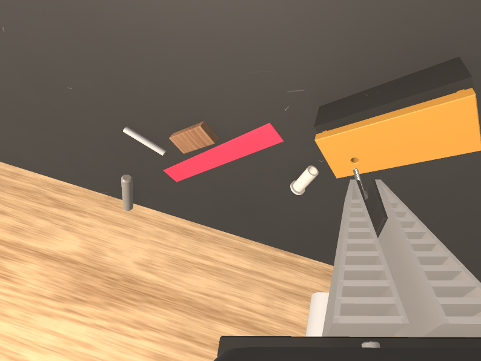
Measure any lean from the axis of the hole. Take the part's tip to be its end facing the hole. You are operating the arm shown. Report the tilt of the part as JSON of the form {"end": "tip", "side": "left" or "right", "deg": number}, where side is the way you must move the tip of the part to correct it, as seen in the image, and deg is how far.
{"end": "tip", "side": "right", "deg": 13.2}
